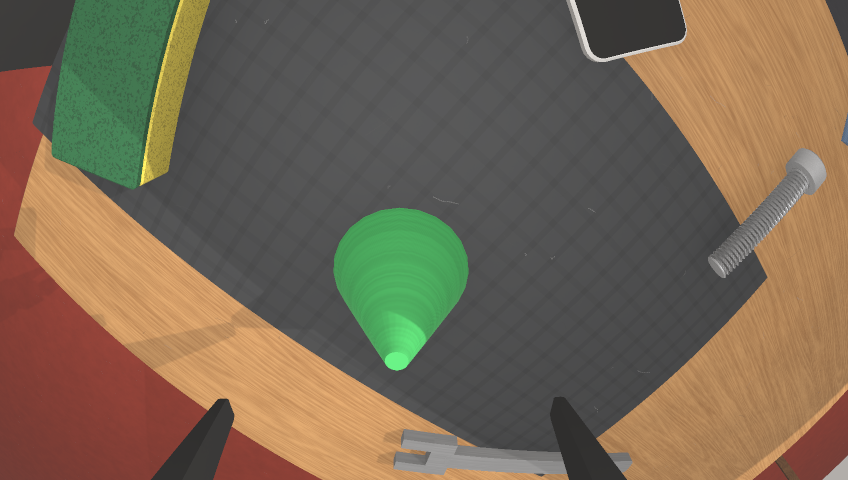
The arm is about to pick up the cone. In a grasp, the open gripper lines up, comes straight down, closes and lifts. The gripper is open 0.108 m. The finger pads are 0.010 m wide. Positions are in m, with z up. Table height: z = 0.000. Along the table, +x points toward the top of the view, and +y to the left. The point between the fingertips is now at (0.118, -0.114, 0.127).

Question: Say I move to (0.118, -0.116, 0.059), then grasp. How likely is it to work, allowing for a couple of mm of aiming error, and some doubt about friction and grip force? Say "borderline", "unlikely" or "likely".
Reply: unlikely
